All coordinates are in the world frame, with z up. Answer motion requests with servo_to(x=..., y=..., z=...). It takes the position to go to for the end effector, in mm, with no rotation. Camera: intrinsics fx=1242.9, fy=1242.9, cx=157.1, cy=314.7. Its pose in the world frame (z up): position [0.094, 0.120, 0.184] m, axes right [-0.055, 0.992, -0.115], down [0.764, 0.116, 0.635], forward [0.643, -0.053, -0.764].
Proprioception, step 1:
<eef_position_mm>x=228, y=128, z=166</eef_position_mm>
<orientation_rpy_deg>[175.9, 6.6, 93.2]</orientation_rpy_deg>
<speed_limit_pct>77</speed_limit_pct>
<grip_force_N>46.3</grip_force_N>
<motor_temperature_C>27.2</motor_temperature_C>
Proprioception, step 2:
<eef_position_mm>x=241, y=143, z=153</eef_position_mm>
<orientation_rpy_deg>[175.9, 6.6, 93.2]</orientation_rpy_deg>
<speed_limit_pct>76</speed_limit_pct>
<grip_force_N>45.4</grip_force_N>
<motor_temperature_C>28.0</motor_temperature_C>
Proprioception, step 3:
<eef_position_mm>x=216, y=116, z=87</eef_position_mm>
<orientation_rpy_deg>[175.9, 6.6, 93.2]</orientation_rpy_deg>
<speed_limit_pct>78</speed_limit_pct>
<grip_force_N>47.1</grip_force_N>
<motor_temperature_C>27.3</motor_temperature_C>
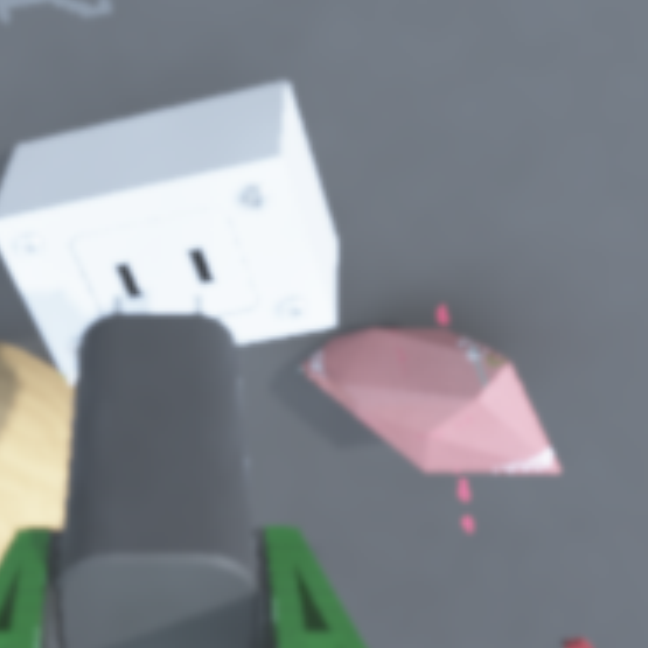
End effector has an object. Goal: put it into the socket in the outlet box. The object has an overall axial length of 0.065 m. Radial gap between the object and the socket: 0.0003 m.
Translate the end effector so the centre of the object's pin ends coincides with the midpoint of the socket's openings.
servo_to(x=216, y=116, z=78)
